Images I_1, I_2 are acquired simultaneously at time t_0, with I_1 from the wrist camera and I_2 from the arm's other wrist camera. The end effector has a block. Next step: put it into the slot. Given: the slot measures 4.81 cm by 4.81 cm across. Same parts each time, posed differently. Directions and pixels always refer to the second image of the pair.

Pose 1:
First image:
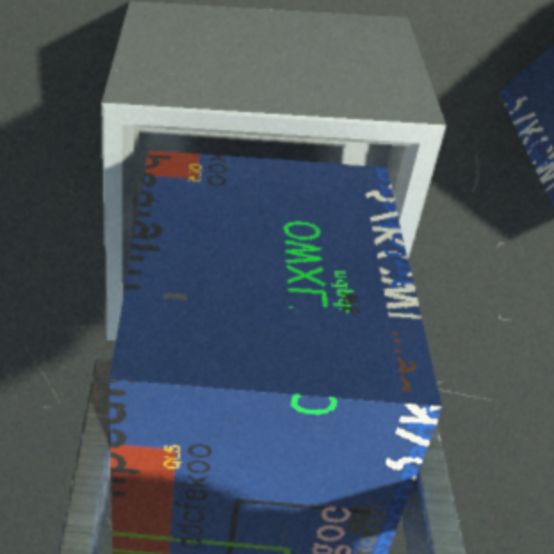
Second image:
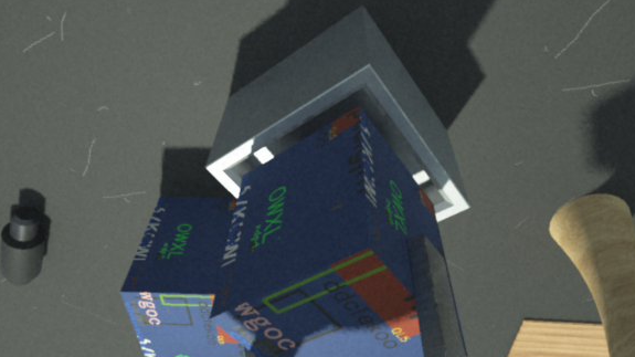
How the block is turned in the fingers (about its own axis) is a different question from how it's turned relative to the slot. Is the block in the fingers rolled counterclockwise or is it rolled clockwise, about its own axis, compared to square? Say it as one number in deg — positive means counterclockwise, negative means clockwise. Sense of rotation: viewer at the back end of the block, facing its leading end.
0

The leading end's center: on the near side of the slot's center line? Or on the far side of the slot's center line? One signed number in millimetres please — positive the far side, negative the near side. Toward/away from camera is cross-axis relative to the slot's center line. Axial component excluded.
0.0

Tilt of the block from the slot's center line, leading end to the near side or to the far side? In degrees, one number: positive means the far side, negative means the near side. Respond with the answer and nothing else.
0

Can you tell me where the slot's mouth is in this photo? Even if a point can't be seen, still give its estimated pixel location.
[338, 188]

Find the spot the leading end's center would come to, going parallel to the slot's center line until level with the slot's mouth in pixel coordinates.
[338, 188]

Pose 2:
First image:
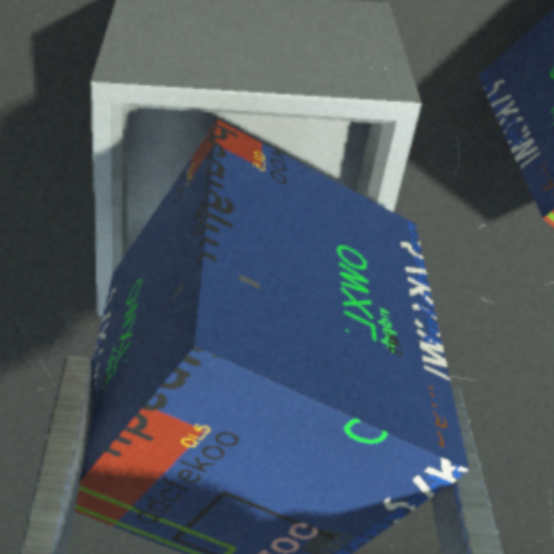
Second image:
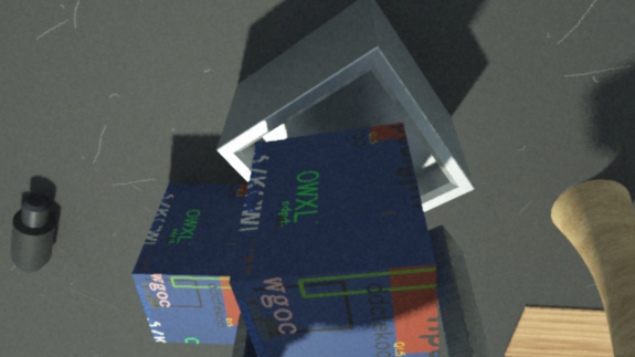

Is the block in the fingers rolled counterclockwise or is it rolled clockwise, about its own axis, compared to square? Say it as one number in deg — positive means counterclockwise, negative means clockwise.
-26

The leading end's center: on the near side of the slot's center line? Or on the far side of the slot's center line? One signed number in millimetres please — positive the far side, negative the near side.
1.8

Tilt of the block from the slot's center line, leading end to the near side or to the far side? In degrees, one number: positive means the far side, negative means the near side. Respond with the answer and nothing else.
1

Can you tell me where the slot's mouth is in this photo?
[346, 169]

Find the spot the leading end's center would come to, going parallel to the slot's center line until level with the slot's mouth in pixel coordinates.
[337, 174]

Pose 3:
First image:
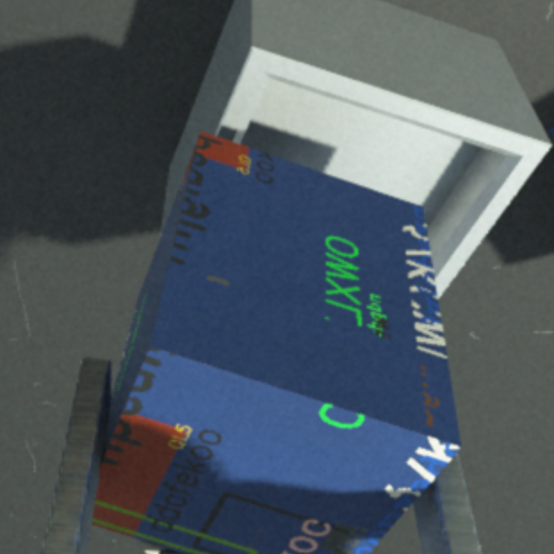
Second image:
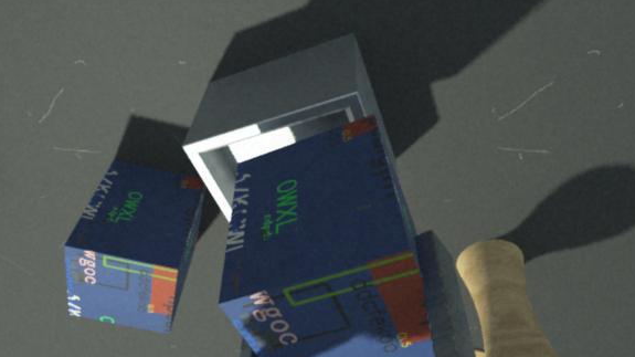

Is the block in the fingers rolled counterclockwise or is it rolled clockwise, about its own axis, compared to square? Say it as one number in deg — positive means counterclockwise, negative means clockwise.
-15

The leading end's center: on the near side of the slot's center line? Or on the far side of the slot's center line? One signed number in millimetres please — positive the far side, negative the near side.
-9.2

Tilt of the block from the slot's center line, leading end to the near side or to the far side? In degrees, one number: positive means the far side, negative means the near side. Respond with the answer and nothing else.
2

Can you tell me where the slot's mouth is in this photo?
[299, 191]

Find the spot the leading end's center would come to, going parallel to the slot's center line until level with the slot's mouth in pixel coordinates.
[329, 171]

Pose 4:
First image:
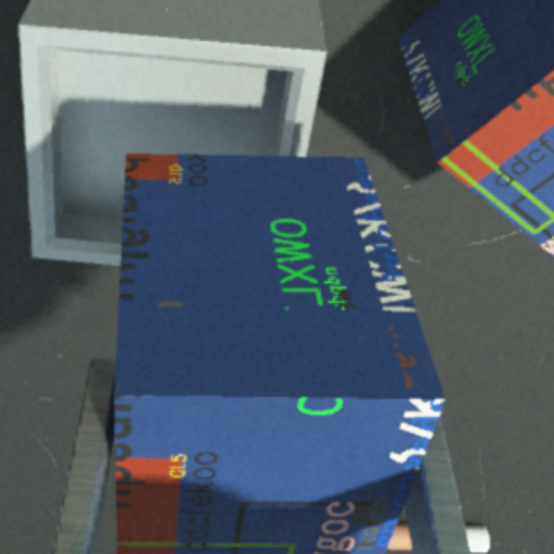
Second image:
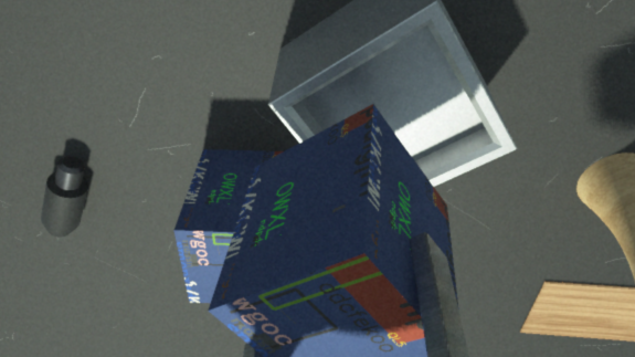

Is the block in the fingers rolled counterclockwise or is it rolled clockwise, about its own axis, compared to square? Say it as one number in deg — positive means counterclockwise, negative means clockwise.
0

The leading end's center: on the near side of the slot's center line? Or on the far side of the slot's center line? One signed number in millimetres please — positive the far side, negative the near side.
5.4

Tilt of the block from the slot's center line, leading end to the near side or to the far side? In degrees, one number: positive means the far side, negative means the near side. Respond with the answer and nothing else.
-1

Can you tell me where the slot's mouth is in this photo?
[393, 127]

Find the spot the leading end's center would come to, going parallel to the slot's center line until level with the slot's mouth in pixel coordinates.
[349, 145]

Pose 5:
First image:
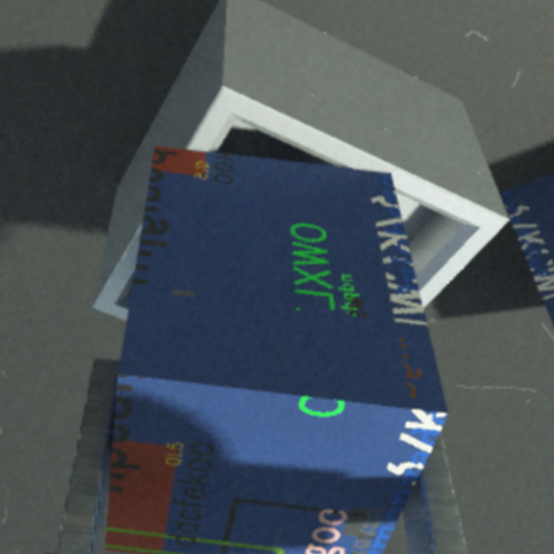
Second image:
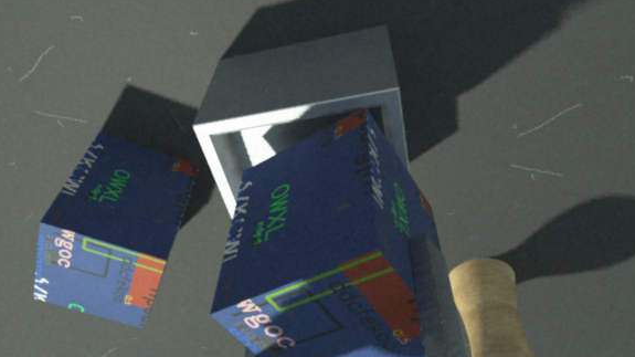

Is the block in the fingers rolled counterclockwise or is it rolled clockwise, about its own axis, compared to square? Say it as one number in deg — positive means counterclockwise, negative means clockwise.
-3

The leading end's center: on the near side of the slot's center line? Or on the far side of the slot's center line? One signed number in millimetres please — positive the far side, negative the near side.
-0.4

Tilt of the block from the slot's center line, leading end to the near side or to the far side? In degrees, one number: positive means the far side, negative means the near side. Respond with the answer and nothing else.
0

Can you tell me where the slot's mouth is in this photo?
[313, 189]

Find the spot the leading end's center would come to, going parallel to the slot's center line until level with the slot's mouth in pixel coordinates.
[338, 189]

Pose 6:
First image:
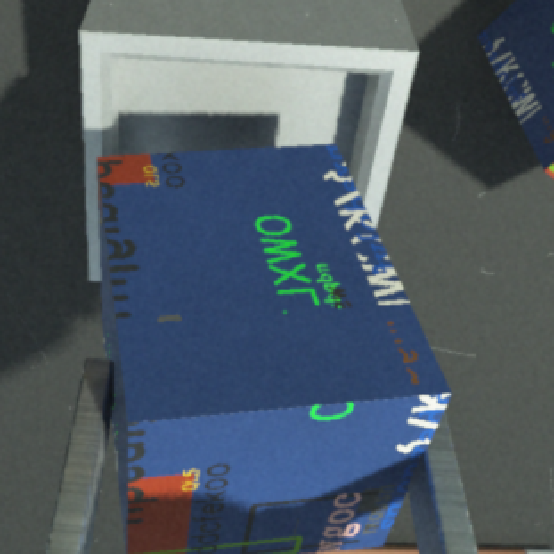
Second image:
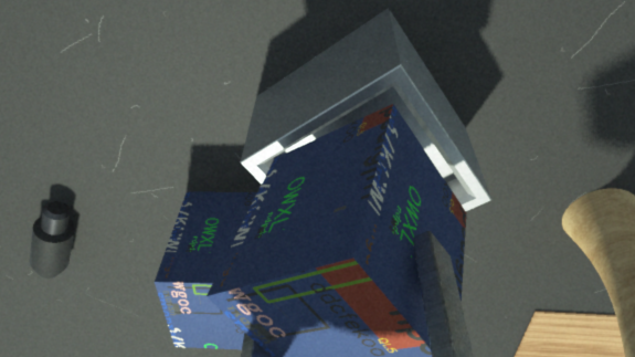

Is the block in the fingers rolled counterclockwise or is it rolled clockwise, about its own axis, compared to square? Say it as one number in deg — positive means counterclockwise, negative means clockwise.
0

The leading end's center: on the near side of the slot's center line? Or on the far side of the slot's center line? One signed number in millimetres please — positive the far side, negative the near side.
-7.3

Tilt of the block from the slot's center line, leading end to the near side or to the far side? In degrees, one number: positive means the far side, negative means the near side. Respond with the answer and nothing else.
-2

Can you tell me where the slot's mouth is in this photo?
[366, 181]

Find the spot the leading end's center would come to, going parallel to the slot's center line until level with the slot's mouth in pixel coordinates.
[366, 163]
